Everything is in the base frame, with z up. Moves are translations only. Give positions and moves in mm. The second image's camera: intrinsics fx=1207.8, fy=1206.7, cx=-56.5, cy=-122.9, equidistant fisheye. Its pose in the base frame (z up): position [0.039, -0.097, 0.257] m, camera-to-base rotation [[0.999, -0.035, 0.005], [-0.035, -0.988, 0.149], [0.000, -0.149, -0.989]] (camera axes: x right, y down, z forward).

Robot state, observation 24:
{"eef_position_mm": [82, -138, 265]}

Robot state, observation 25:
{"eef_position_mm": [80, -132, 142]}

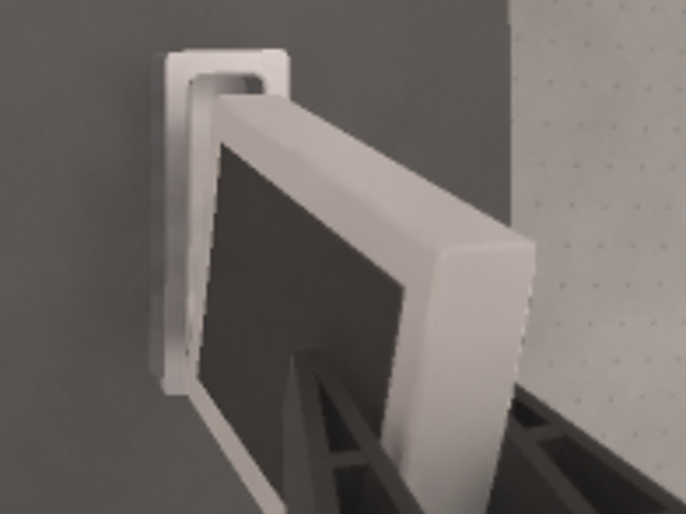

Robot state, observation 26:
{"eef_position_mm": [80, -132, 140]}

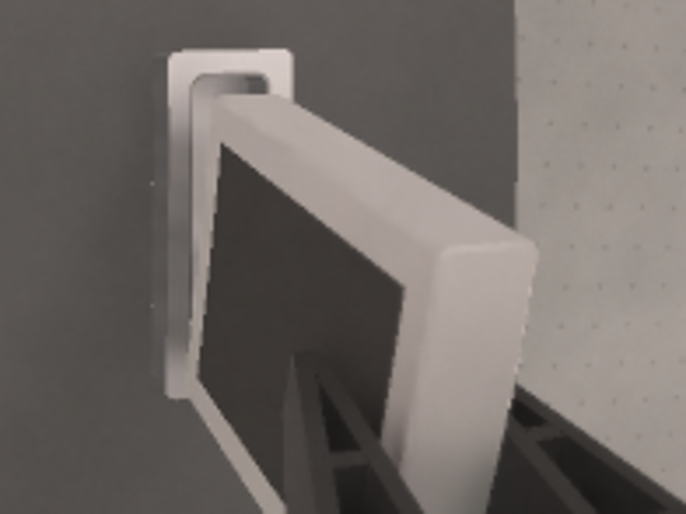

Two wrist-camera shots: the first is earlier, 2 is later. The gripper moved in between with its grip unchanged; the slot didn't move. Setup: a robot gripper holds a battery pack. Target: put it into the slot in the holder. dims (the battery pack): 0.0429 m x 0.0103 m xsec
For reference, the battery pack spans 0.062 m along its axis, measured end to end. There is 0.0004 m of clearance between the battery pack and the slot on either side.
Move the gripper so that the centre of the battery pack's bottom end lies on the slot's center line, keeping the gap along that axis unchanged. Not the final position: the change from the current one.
[2, 1, 0]

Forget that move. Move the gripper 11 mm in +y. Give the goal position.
[80, -121, 140]

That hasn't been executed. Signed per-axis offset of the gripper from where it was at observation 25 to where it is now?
[0, 0, -2]
